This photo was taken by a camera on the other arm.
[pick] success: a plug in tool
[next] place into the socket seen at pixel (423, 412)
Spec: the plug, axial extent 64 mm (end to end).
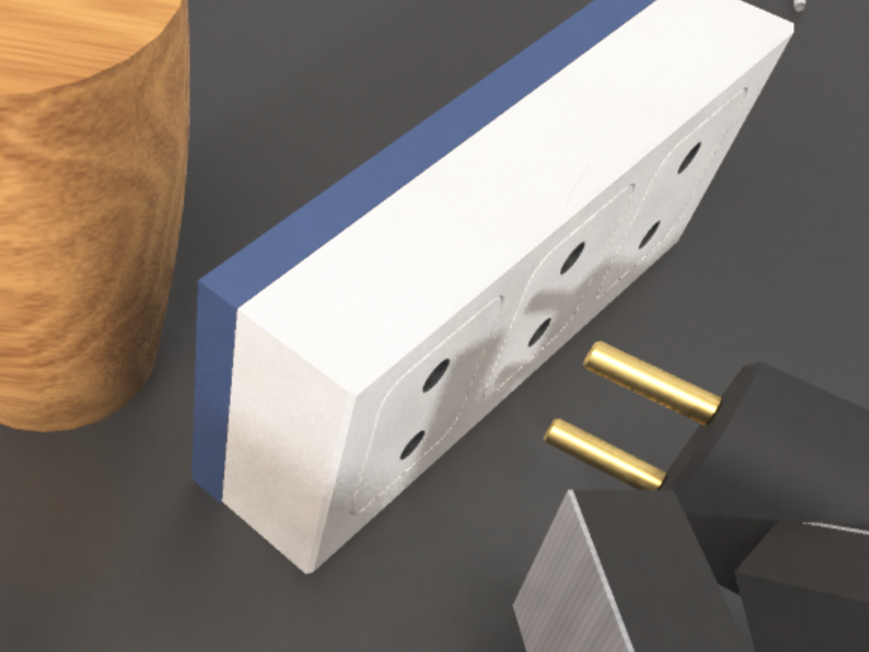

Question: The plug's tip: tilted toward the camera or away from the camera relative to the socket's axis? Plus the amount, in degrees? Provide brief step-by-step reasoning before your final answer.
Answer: If it were straight, the plug would be seen about 80° from end-on
It's seen about 88° from end-on
Its rear end leans 88 - 80 = 8° away from the camera, so its tip points toward the camera
Final answer: Toward, 8°

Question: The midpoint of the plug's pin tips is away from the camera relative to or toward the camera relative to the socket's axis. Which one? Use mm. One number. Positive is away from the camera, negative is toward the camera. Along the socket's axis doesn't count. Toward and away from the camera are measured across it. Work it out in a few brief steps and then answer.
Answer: Tip at [568, 392], socket at [423, 412]
Gap along the axis ≈ 16.0 mm
Pushed straight in, it lands at [482, 335]
Its miss has a component of 0.4 px away from the camera
Scale that way ≈ 1.61 px/mm
Offset = 0.4 / 1.61 = 0.2 mm
Final answer: +0.2

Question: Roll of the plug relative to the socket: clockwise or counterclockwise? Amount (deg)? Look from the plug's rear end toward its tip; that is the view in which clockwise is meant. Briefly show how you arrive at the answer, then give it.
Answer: Across its tip, its midline runs from [562, 401] to [573, 384]
Matched to the socket, that would run from [562, 401] to [573, 384]
So it's rolled about 0°
Final answer: 0°

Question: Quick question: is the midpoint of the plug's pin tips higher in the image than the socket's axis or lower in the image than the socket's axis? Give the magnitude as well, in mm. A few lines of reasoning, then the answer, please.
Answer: Tip at [568, 392], socket at [423, 412]
Gap along the axis ≈ 16.0 mm
Pushed straight in, it lands at [482, 335]
Its miss has a component of 96.2 px up in the image
Scale that way ≈ 6.34 px/mm
Offset = 96.2 / 6.34 = 15.2 mm
Final answer: Higher, 15.2 mm
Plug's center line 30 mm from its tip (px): [766, 490]
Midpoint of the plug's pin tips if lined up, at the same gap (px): [504, 470]
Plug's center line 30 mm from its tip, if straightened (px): [751, 514]
